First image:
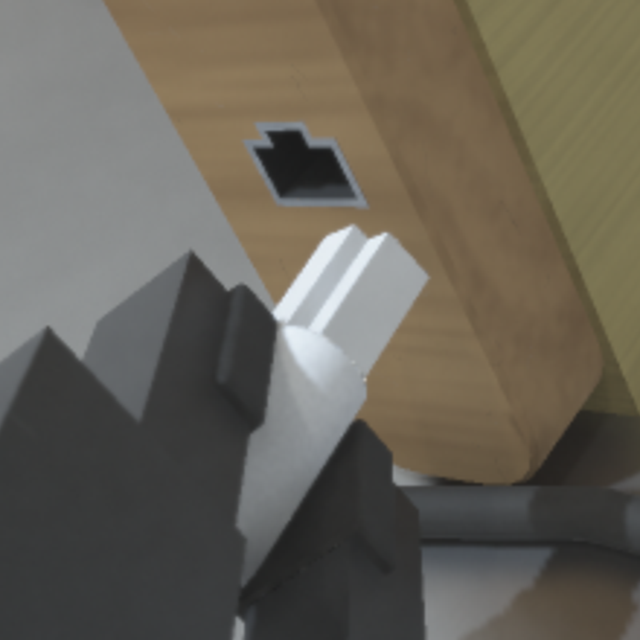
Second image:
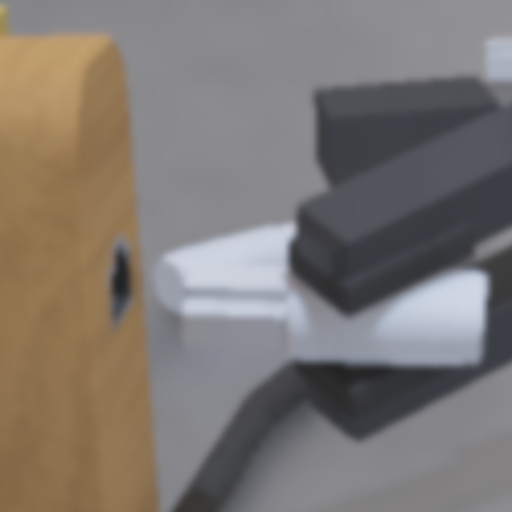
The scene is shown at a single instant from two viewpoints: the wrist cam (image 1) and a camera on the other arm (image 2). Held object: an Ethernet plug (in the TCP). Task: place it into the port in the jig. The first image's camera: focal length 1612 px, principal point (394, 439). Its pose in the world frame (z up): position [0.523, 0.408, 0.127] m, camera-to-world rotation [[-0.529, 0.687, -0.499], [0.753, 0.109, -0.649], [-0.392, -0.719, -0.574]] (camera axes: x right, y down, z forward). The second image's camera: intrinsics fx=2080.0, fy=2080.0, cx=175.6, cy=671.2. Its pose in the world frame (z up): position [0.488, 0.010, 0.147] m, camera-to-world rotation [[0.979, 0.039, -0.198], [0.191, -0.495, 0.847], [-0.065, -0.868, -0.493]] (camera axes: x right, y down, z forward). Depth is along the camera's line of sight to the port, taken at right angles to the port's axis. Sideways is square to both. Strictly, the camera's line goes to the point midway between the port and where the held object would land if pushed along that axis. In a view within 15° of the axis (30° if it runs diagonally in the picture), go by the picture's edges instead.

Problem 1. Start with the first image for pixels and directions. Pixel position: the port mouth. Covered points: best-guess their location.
(305, 173)

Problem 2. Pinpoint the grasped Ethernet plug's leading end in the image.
(375, 266)

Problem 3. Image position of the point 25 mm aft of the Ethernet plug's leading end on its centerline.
(258, 441)

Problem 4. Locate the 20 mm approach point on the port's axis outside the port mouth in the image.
(197, 290)

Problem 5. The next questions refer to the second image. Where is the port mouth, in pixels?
(121, 286)

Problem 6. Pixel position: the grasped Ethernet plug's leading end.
(187, 305)

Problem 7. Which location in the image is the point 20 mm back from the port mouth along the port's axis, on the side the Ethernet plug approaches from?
(262, 286)

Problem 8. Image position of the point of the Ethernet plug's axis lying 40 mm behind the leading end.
(463, 317)

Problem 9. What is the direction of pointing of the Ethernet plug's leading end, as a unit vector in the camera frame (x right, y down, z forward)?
[-0.99, -0.06, 0.11]

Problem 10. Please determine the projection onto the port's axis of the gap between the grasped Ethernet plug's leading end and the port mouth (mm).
6.8 mm

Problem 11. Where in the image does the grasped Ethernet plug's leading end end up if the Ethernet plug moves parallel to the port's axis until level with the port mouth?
(141, 305)

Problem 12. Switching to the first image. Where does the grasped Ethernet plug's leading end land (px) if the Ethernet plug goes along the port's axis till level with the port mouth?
(409, 226)

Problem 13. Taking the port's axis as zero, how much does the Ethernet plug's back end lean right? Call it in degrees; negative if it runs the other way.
5

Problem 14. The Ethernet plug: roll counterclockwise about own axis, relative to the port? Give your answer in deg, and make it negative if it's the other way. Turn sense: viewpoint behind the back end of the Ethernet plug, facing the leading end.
18

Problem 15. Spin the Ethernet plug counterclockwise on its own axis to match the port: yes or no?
no
